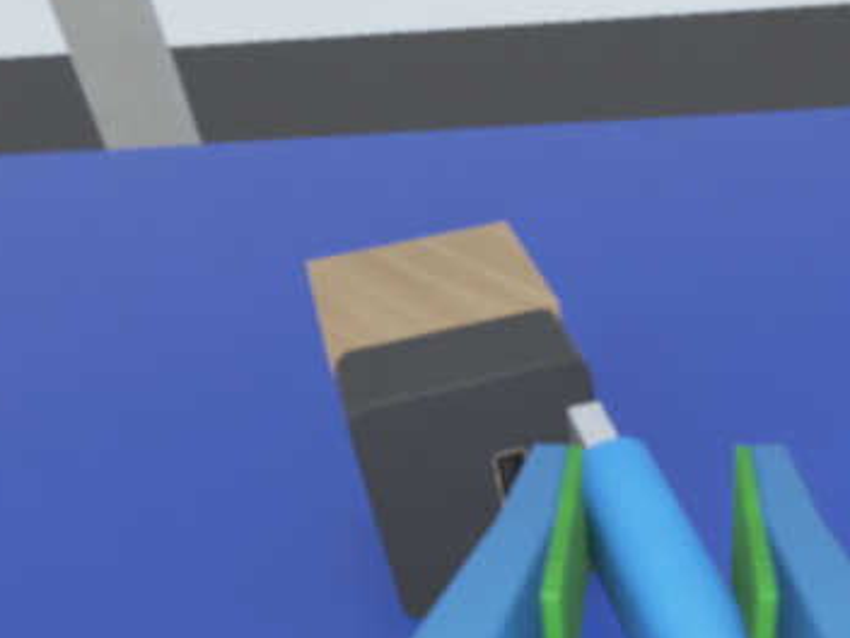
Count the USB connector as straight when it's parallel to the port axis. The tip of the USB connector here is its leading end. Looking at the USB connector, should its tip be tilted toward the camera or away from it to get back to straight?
away

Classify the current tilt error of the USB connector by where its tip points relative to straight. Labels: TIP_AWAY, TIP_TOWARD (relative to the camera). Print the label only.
TIP_TOWARD

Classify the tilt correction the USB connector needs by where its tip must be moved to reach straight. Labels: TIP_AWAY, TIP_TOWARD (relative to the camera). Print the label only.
TIP_AWAY

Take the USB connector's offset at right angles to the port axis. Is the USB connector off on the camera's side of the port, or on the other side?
the camera's side

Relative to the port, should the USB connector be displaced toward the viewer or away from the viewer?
Away from the viewer

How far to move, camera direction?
32 mm away from the camera.
